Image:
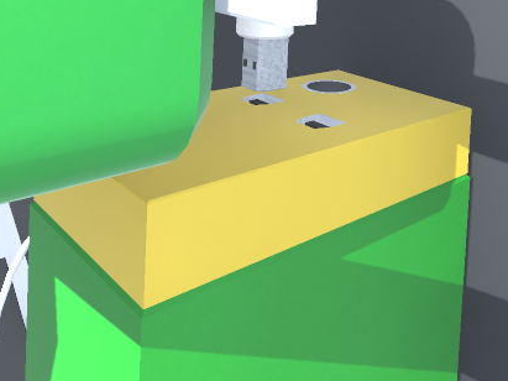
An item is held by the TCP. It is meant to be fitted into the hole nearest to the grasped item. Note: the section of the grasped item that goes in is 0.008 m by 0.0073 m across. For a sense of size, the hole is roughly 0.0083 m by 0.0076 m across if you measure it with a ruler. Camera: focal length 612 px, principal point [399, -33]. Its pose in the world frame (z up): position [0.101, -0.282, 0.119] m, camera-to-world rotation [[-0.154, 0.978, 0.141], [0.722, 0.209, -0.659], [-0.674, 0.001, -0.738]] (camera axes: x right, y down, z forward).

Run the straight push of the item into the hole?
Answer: Yes. It's lined up and straight, so slide it straight in.

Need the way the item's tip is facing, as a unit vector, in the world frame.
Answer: [0.99, 0.13, 0.00]

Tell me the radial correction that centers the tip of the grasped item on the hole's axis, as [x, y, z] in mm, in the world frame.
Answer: [0.0, 0.0, 0.1]

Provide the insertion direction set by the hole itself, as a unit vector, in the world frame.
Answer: [0.99, 0.13, 0.00]
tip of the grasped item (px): [262, 87]
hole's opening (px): [261, 99]
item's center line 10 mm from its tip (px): [264, 43]
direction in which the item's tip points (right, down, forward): [-0.06, 1.00, 0.05]
